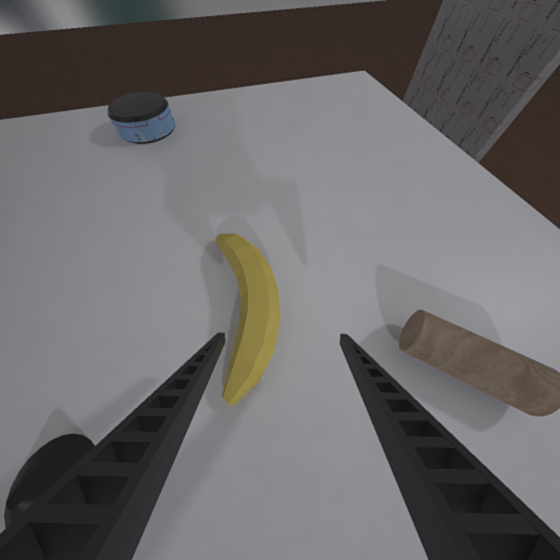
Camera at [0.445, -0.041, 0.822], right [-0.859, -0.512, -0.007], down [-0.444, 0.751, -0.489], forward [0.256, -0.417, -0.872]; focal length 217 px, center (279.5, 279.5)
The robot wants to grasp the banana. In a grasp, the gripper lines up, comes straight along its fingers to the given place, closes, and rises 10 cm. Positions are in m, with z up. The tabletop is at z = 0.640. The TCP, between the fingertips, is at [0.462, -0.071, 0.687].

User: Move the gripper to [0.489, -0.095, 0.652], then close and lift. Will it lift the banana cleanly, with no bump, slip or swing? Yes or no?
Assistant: Yes

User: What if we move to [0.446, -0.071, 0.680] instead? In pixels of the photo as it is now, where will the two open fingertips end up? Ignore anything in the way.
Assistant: [247, 353] and [361, 354]

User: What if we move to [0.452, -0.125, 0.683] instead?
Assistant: [284, 281] and [382, 282]
